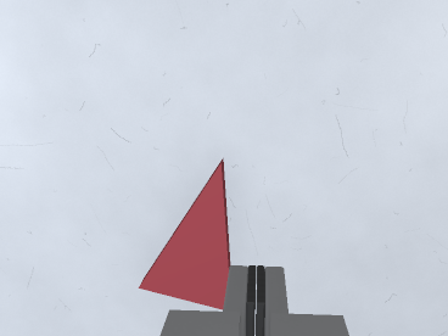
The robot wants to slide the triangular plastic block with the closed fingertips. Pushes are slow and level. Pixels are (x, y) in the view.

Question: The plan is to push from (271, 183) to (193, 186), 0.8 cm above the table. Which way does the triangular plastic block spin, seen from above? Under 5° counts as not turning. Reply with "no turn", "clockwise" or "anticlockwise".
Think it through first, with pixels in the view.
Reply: In the view, it goes mostly left.
The center of mass is at (197, 253).
The push's line passes above the center of mass.
Pushing left, above the center of mass, turns it counterclockwise.
Answer: anticlockwise
